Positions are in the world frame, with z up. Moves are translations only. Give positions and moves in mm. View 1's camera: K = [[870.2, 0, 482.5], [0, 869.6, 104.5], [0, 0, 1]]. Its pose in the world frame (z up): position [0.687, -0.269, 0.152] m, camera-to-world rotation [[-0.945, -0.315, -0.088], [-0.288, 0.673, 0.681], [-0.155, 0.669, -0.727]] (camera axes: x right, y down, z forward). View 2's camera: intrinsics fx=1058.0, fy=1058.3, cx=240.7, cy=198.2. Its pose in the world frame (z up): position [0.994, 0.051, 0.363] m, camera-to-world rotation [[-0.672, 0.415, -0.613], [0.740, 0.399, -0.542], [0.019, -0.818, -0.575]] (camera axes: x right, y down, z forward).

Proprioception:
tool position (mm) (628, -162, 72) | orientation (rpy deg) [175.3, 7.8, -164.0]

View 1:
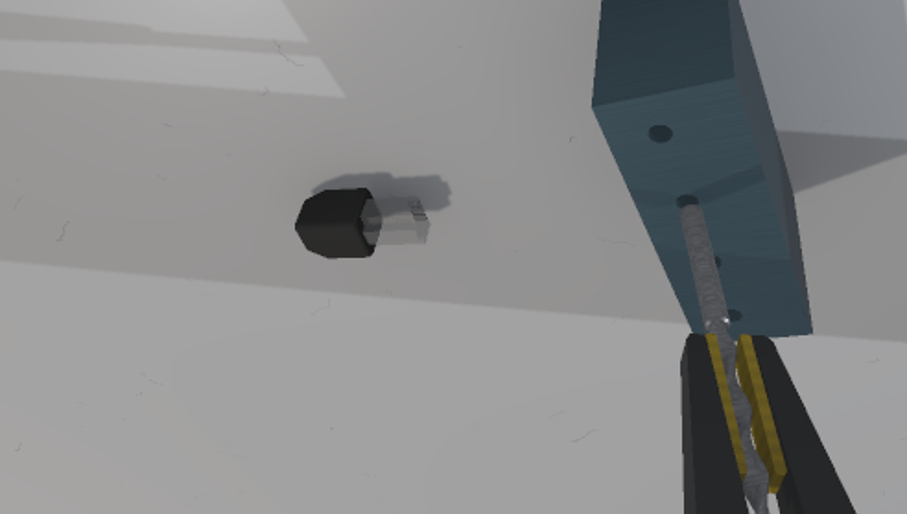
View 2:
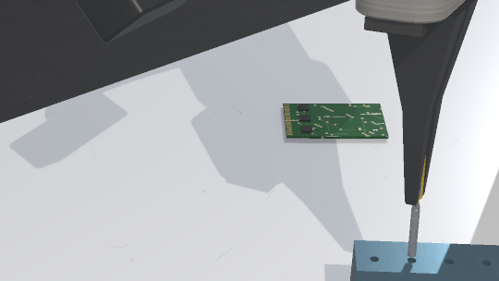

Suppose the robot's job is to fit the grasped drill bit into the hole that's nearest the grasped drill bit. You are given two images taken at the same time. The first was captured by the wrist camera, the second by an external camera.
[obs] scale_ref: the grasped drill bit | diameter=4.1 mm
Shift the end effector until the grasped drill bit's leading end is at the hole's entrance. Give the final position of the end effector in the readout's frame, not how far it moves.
(628, -161, 70)
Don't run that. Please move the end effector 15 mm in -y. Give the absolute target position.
(628, -177, 72)
